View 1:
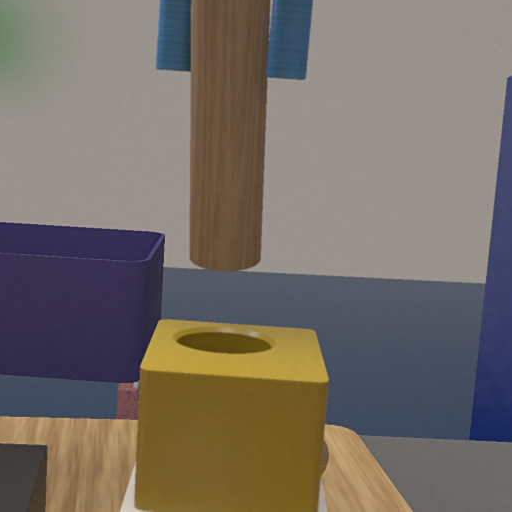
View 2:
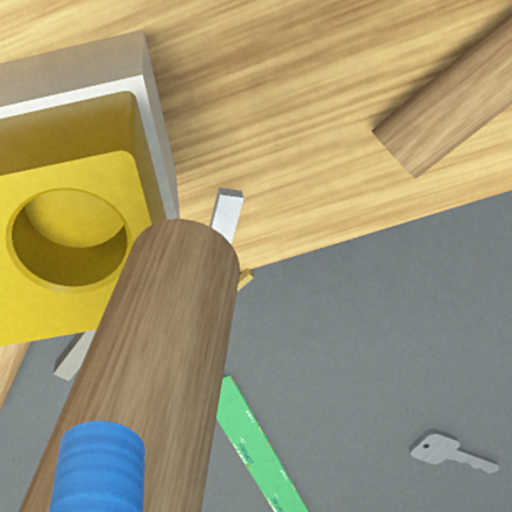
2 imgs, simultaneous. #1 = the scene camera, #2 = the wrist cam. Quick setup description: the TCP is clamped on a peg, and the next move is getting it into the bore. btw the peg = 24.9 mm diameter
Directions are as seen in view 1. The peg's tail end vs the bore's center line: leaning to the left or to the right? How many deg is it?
Left, 2°

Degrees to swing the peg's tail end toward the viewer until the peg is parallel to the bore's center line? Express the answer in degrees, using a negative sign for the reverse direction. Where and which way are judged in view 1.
-13

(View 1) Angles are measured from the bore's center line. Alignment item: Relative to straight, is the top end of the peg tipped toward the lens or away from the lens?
The top end is tipped 13° toward the lens.

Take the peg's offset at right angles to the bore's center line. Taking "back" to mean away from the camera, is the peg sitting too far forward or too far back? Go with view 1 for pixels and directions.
too far back

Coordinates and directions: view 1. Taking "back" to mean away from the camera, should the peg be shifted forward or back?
forward
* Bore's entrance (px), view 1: (224, 339)
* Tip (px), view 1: (225, 257)
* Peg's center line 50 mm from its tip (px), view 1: (228, 116)
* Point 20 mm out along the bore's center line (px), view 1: (228, 278)
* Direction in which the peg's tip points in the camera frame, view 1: [-0.01, 0.93, 0.37]
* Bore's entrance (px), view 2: (69, 243)
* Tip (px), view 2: (184, 266)
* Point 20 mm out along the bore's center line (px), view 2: (60, 291)
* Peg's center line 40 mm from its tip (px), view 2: (143, 404)
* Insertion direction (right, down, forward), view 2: [0.01, -0.53, 0.85]
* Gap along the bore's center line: 21.6 mm
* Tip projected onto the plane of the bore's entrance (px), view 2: (179, 215)
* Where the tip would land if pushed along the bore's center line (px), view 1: (221, 318)
